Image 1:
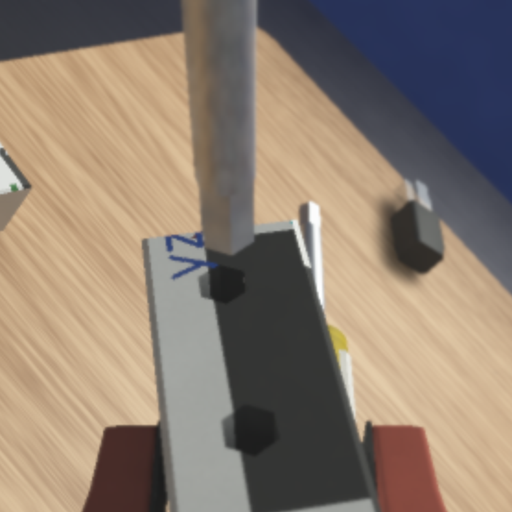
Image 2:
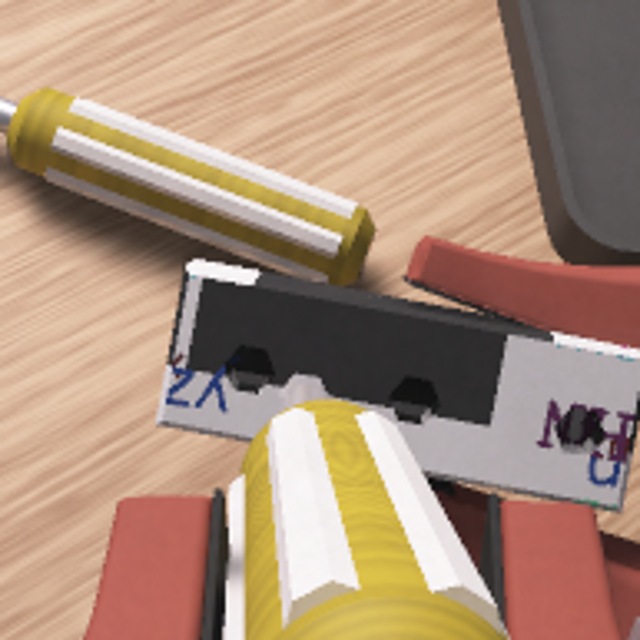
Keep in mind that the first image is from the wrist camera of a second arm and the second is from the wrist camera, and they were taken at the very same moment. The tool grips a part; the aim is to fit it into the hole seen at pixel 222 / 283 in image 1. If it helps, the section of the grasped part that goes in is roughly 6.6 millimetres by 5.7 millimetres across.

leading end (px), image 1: (227, 236)
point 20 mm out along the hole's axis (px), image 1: (215, 169)
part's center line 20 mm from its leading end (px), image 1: (222, 100)
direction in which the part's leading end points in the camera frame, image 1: [-0.01, 0.65, 0.76]
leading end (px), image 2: (303, 396)
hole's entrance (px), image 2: (249, 369)
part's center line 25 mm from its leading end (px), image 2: (311, 430)
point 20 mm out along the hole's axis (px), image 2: (238, 389)
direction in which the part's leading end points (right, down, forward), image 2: [-0.07, -0.02, 1.00]
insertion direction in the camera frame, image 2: [0.01, -0.01, 1.00]
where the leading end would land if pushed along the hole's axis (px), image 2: (307, 379)
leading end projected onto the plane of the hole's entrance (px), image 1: (232, 330)
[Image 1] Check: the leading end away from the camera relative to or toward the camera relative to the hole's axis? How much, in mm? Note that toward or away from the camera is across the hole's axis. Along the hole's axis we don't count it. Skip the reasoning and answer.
8.3 mm toward
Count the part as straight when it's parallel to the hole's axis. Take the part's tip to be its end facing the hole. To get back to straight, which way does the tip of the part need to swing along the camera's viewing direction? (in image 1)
Toward the camera
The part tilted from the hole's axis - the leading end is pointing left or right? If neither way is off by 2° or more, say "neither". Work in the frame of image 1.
neither
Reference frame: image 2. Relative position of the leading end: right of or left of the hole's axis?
right
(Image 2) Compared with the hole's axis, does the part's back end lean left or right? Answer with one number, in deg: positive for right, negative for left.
+4
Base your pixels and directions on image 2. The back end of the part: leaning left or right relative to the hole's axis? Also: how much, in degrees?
4° right
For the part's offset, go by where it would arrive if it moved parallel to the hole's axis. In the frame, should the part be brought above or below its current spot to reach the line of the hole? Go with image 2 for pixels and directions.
Above
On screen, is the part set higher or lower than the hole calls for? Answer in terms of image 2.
lower
